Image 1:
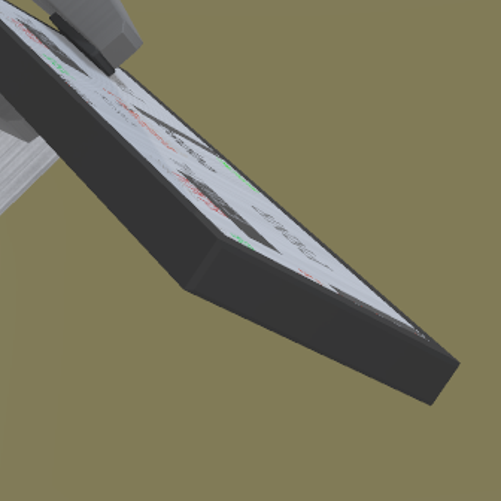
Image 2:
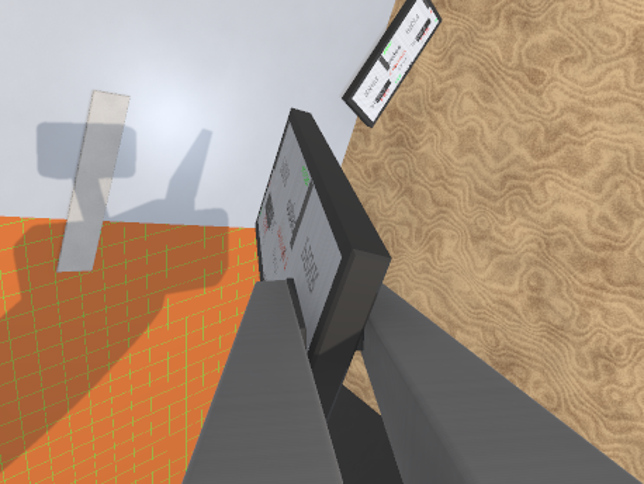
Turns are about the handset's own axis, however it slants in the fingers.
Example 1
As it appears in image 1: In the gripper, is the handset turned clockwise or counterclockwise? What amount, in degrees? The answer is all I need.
Counterclockwise, 17 degrees
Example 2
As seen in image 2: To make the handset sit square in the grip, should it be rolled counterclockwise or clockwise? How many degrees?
Counterclockwise, 17 degrees
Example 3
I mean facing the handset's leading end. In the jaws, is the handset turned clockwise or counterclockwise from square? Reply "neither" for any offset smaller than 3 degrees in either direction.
Counterclockwise
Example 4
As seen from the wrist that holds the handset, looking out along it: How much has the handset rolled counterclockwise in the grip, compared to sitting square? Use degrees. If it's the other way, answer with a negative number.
-17
